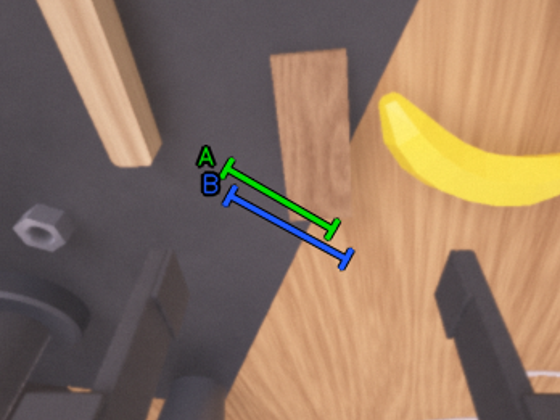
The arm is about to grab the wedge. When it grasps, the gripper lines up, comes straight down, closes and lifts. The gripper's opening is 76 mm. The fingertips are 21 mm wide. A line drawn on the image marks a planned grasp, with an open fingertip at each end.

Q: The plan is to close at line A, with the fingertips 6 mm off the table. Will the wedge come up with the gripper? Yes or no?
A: No
